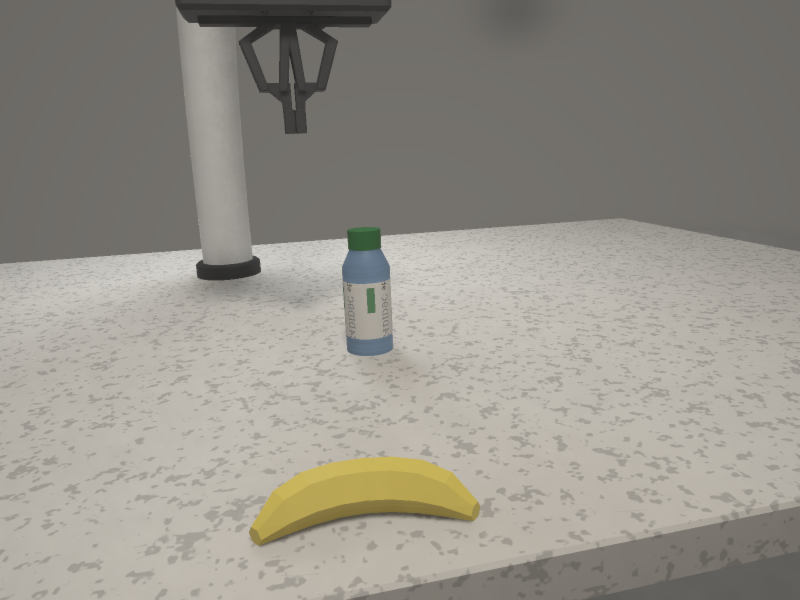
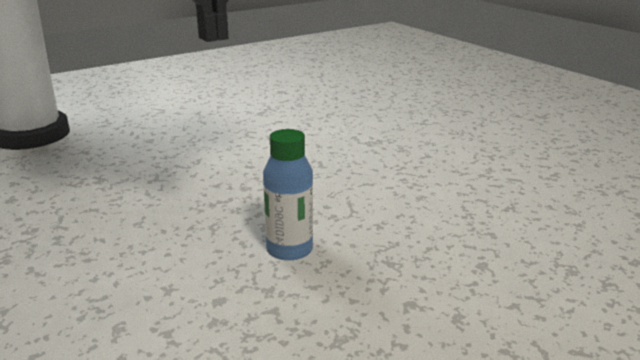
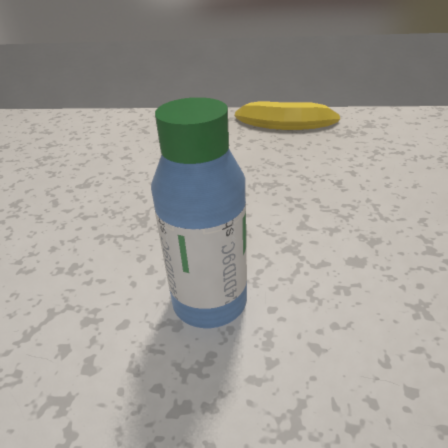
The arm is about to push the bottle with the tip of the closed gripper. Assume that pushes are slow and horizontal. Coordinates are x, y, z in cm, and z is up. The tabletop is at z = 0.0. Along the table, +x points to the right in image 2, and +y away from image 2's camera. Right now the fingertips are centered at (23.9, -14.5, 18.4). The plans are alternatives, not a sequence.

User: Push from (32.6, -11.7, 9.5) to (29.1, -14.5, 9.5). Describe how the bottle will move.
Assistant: It starts to tip over.

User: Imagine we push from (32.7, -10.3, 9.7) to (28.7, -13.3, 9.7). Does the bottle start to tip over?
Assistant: Yes.
